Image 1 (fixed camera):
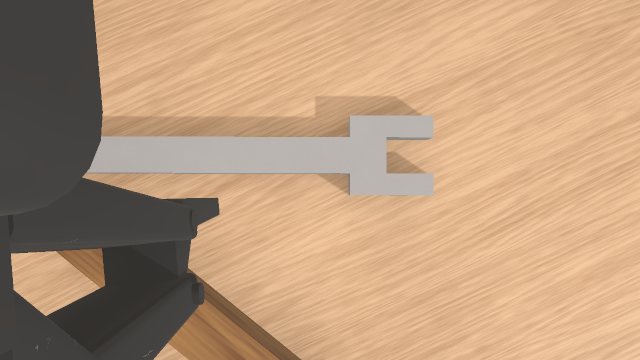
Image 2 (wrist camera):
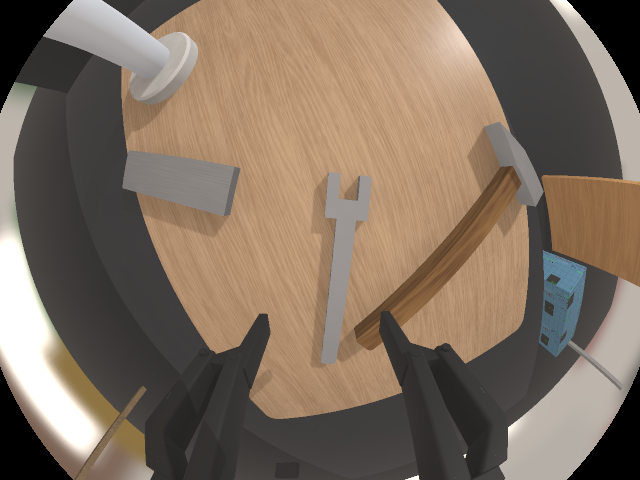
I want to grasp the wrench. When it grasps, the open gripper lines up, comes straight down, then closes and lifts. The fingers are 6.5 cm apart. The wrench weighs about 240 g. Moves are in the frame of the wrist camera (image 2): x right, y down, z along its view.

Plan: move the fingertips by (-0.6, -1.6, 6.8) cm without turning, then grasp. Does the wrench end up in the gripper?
Yes.

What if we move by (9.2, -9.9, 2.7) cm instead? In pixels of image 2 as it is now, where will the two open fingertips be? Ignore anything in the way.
(404, 172) and (471, 178)

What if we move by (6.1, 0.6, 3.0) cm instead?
(362, 316) and (440, 307)

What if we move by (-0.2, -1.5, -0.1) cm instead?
(263, 300) and (378, 298)

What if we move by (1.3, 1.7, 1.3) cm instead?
(294, 340) and (391, 336)
